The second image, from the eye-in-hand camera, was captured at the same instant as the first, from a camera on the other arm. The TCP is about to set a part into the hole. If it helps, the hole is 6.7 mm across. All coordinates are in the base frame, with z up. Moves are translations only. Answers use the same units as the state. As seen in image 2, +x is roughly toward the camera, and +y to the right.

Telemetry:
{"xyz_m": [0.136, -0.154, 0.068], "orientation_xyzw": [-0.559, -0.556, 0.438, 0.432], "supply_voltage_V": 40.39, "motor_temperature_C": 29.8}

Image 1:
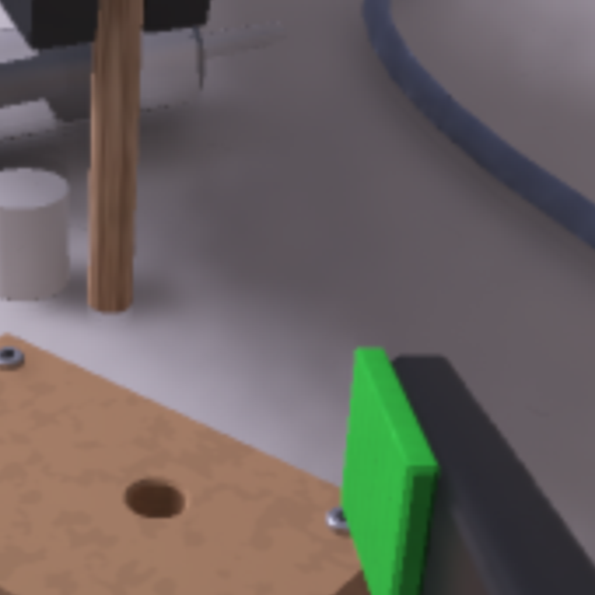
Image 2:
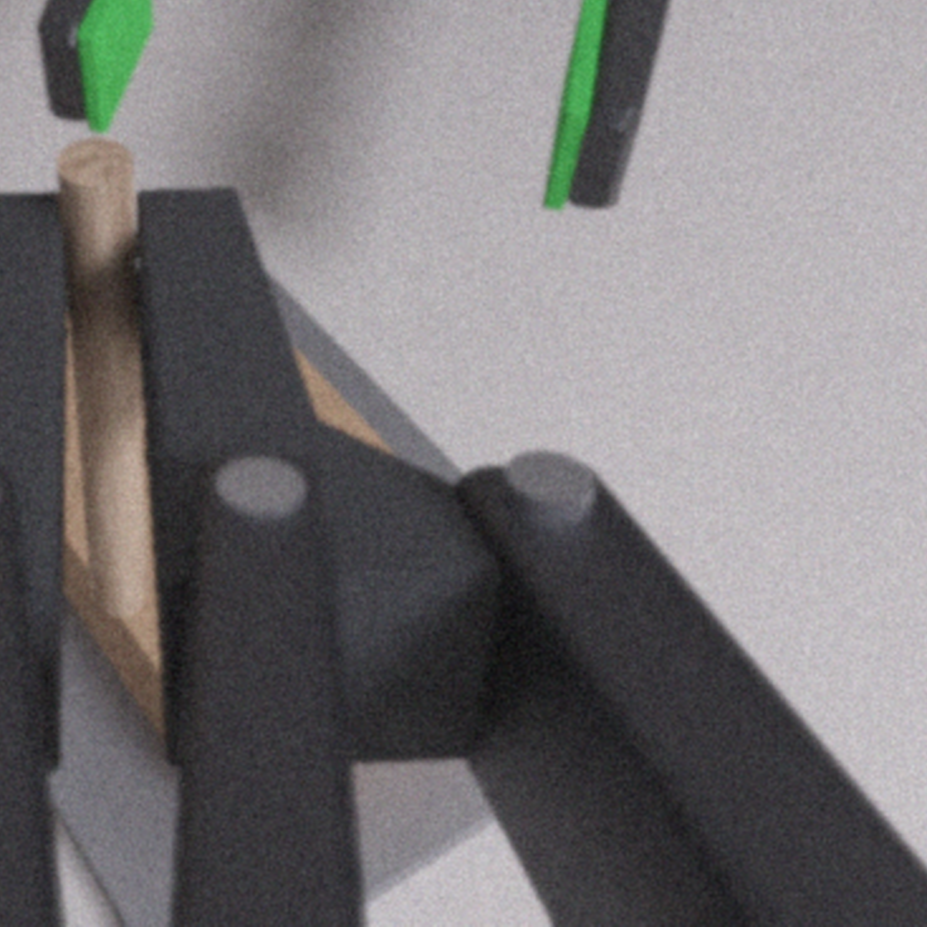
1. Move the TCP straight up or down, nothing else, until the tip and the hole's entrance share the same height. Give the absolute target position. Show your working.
Now at [0.136, -0.154, 0.068]
Move by [0.000, 0.000, -0.010]
x: 0.136 + 0.000 = 0.136
y: -0.154 + 0.000 = -0.154
z: 0.068 - 0.010 = 0.058
Answer: [0.136, -0.154, 0.058]
